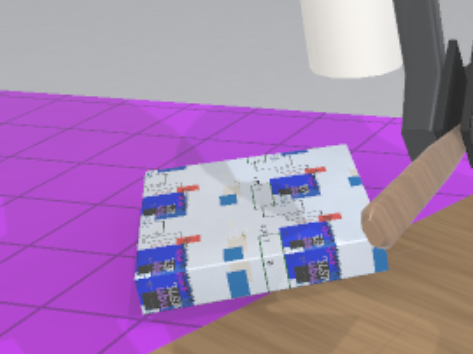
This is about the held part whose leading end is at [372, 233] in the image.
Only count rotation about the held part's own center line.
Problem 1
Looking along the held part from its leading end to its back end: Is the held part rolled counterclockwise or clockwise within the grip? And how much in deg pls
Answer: Counterclockwise, 25 degrees

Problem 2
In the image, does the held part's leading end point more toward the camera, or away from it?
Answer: Toward

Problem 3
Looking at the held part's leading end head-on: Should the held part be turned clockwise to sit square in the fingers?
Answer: Yes

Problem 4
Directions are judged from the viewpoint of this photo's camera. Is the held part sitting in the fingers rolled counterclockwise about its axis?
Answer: Yes
